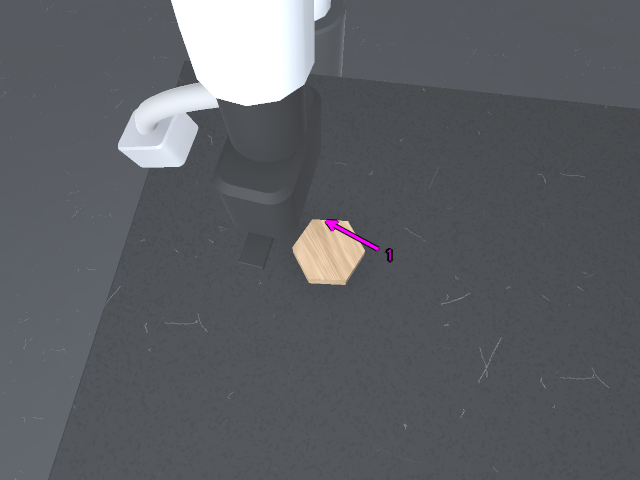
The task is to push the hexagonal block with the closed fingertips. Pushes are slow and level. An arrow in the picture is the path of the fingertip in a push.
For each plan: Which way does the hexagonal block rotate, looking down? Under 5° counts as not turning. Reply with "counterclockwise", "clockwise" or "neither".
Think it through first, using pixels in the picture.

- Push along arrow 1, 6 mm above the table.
Center of mass: (328, 251)
Path: (377, 248) to (327, 221)
Looking along the push, its line passes 25 mm right of the center of mass.
Pushing on the right turns it counterclockwise.
Answer: counterclockwise
